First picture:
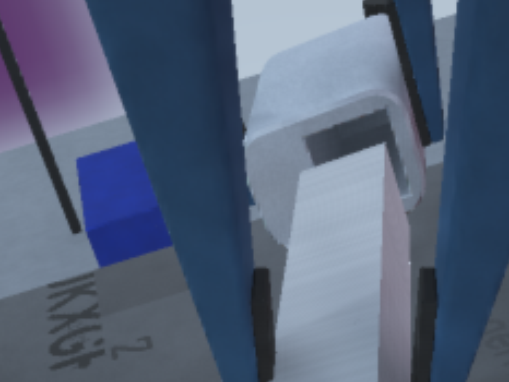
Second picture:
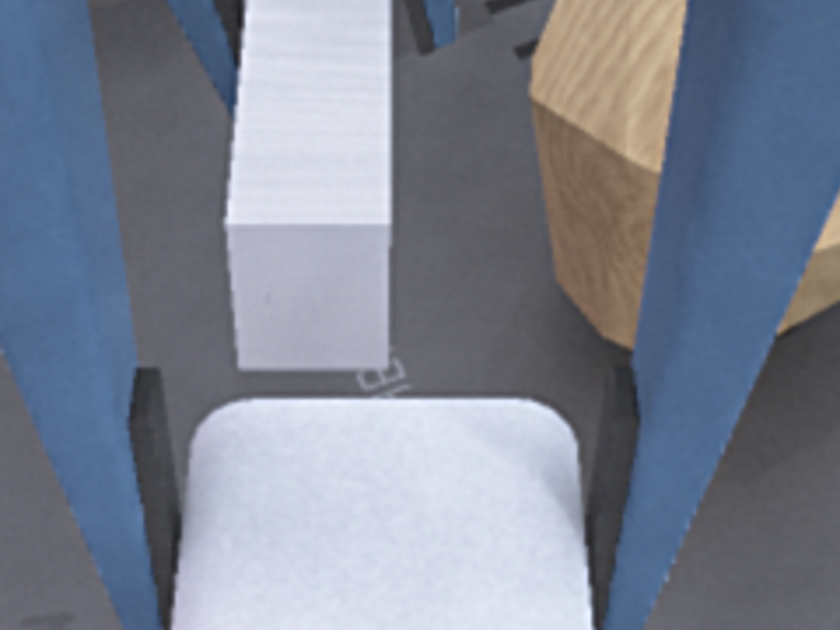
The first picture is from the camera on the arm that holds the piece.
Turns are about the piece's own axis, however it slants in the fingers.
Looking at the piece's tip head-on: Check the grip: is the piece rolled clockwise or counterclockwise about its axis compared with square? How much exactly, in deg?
clockwise, 19.0°
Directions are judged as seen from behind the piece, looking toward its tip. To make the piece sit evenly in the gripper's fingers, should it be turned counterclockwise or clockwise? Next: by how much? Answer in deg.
clockwise, 19.0°
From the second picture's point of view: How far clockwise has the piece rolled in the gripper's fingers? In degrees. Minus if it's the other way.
+19.0
